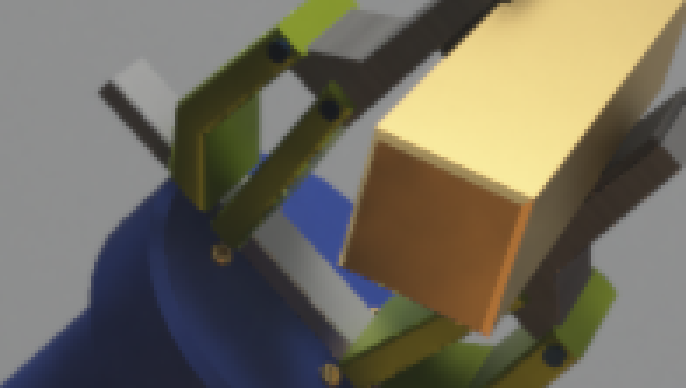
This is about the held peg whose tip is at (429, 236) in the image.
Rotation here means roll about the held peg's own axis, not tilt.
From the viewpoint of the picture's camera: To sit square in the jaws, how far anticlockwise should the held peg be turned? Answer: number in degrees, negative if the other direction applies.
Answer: -28.7
